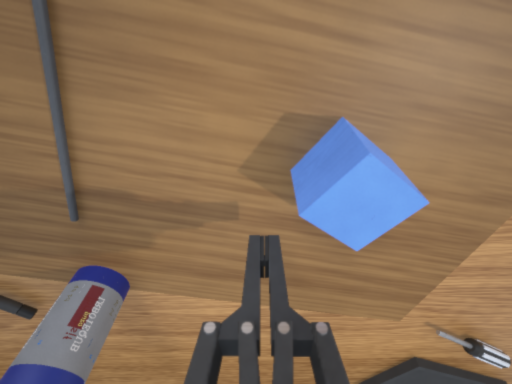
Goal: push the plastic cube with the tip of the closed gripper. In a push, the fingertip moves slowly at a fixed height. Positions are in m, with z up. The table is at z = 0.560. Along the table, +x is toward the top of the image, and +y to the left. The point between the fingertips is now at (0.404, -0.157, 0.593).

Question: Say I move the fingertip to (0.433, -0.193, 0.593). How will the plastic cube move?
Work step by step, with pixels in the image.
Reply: The push goes from (264, 244) to (334, 208).
In the image, it goes mostly right.
The center of mass is at (349, 184). Projected to the push's height, it's at (356, 197).
The push's line passes through the center of mass.
Pushing right, through the center of mass, slides it with almost no turn.
Answer: It slides along with almost no turn.

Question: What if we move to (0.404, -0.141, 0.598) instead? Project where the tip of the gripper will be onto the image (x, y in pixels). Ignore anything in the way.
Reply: (237, 250)

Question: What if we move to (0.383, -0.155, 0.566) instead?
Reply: (261, 235)

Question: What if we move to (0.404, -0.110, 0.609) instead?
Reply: (179, 265)

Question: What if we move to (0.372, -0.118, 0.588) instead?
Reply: (208, 269)

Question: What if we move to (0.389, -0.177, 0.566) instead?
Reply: (291, 230)
